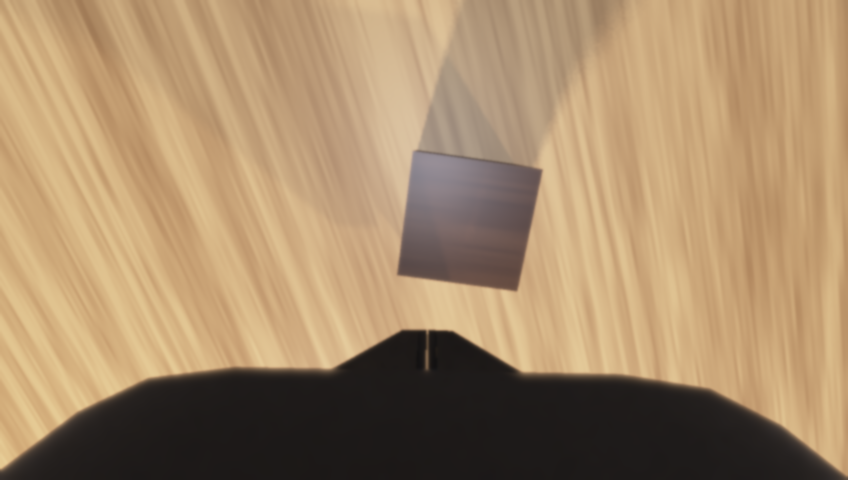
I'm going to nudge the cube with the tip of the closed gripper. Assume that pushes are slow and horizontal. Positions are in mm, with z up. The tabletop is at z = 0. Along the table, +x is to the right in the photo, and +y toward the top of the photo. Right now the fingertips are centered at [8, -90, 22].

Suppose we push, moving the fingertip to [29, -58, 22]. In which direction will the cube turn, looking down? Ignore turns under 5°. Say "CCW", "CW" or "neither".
CCW
